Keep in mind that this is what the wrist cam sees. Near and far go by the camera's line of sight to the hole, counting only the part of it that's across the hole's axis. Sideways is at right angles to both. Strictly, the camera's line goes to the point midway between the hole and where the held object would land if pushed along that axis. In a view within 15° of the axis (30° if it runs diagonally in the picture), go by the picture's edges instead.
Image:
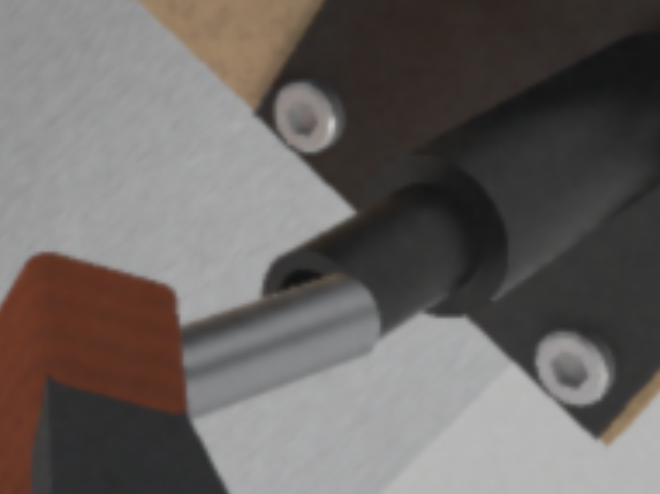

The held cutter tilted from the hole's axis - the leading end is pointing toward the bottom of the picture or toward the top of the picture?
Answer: Down

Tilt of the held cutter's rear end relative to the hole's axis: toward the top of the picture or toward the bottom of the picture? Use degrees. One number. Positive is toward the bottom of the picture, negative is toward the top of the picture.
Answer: -8

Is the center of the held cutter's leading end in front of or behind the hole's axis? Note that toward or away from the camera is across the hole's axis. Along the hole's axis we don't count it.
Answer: In front

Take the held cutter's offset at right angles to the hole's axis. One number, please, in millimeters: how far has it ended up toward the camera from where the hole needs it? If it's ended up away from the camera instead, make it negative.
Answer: +6.9 mm

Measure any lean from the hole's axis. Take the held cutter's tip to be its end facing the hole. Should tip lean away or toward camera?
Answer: away

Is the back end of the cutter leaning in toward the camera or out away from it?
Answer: away
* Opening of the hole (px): (312, 309)
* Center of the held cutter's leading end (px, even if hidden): (351, 315)
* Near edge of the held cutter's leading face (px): (373, 301)
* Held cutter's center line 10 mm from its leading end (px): (236, 355)
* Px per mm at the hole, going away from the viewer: 12.0
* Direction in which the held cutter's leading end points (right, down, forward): [0.73, -0.11, 0.67]
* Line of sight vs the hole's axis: 40 degrees
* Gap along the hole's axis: 5.5 mm
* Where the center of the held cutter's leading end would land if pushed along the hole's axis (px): (398, 284)
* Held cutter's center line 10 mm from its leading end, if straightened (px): (255, 375)
